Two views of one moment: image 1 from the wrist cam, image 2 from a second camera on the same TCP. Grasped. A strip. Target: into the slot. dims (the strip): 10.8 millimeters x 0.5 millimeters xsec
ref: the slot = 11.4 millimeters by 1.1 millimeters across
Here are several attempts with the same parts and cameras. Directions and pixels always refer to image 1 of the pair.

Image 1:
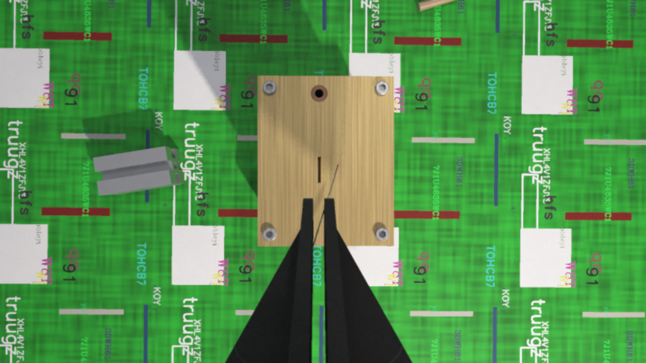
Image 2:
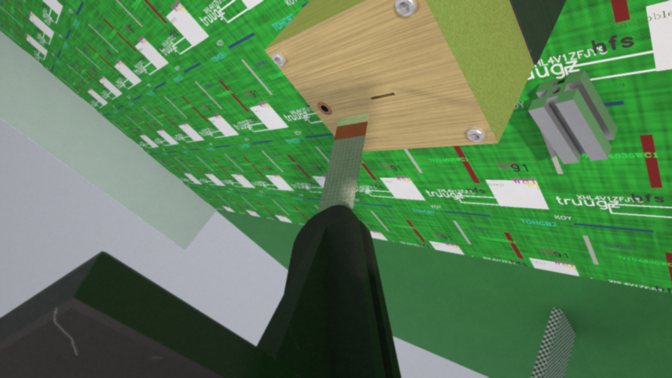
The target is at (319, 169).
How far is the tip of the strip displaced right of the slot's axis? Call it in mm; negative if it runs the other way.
+6.5
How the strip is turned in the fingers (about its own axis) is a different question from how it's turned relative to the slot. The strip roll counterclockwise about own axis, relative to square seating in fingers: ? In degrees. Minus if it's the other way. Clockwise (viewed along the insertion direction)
-14.7
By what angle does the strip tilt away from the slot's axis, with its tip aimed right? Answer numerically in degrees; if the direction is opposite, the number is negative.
+8.1
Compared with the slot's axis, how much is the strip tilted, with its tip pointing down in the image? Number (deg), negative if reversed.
-19.8
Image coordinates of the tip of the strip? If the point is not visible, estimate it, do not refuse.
(335, 173)

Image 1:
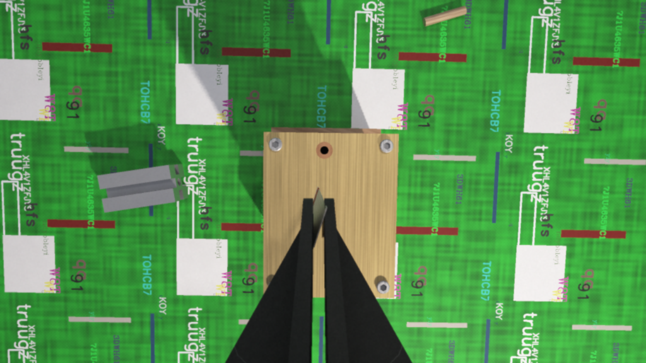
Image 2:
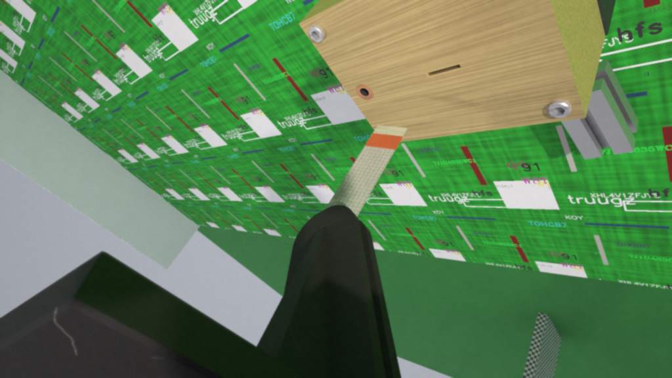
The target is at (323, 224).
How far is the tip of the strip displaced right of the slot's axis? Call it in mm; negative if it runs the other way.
-4.1
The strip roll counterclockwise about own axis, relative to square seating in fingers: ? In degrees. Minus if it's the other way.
-17.6
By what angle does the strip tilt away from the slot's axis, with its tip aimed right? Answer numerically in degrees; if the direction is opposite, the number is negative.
-2.3
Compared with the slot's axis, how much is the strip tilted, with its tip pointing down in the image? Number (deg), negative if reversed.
-0.7
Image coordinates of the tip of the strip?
(313, 199)

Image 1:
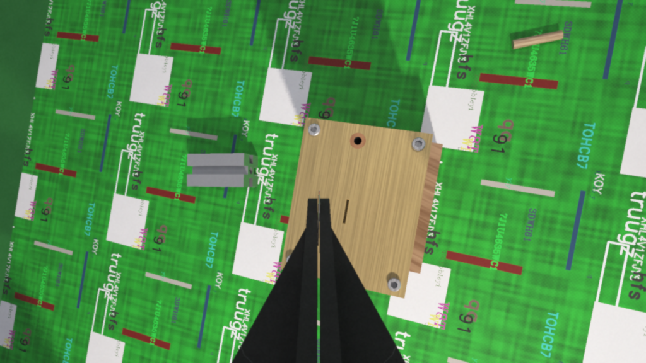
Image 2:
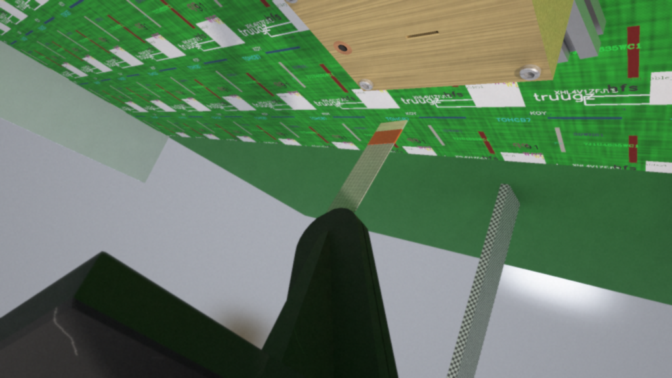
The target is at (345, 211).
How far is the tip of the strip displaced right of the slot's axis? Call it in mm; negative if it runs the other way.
-5.8
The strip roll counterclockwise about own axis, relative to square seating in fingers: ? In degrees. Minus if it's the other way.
-2.1
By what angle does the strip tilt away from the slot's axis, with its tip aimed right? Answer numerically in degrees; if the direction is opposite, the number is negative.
-14.7
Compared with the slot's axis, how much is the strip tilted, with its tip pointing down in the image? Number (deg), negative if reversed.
-3.3
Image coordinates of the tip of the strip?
(318, 203)

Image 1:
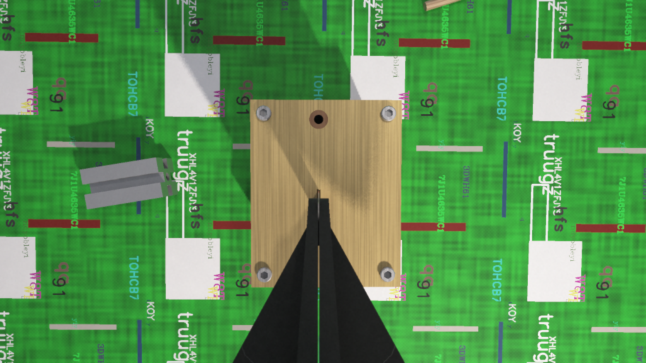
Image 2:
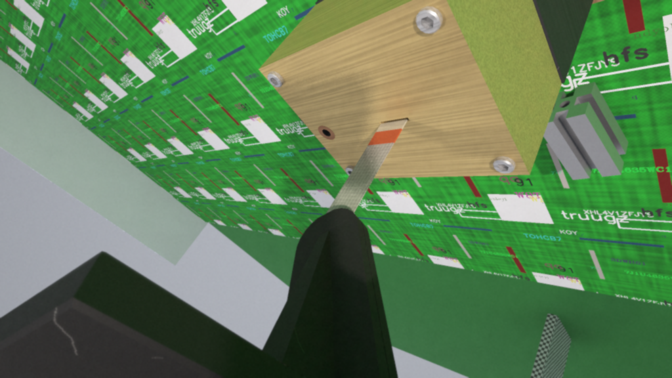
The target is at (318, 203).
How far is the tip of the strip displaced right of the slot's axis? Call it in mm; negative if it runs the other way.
0.0
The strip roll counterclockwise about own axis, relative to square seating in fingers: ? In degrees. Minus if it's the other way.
0.0
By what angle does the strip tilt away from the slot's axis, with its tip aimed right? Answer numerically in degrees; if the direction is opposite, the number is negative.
0.0
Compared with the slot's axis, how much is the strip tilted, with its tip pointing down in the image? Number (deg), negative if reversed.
0.0
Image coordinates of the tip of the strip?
(318, 203)

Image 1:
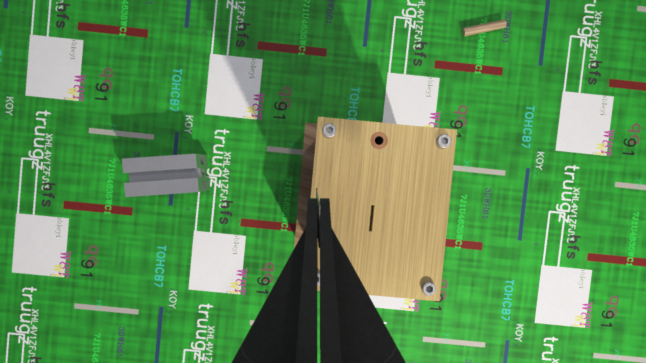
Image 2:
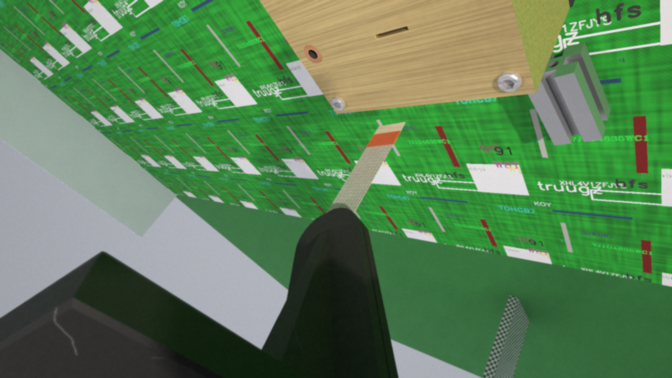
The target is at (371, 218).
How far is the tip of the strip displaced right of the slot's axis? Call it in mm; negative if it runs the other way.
-24.1
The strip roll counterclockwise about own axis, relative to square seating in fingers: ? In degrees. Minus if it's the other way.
-0.9
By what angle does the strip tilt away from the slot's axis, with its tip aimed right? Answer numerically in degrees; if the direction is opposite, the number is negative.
-1.2
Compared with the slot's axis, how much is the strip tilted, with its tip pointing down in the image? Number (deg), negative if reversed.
-2.2
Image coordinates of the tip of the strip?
(316, 200)

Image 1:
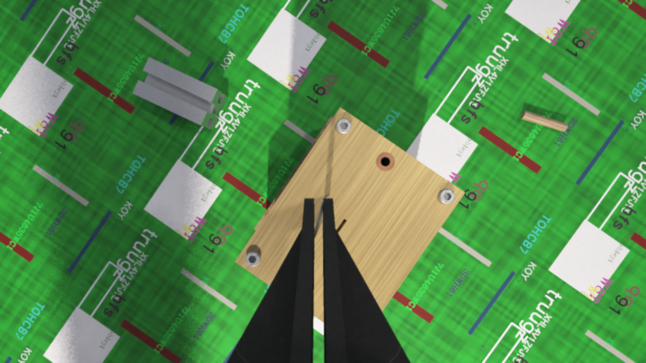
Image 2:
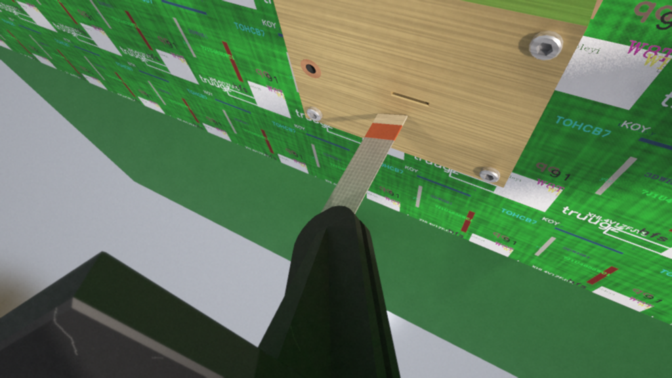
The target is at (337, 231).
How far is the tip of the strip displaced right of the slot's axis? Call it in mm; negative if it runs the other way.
-4.6
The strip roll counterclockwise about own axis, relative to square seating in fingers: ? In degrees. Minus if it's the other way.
-14.0
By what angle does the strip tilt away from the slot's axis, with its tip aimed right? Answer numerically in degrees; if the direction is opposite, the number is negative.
+1.9
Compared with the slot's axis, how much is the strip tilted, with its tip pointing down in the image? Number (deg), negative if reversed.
+1.1
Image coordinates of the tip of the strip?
(326, 207)
